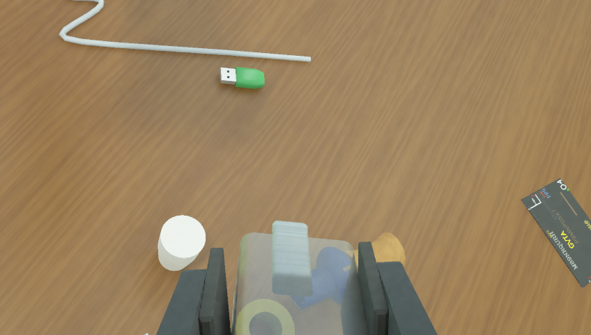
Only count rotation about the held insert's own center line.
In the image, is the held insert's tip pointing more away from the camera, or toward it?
Away
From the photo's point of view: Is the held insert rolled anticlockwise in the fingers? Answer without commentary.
No
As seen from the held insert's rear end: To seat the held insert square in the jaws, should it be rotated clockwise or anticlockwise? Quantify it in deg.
Anticlockwise, 9°
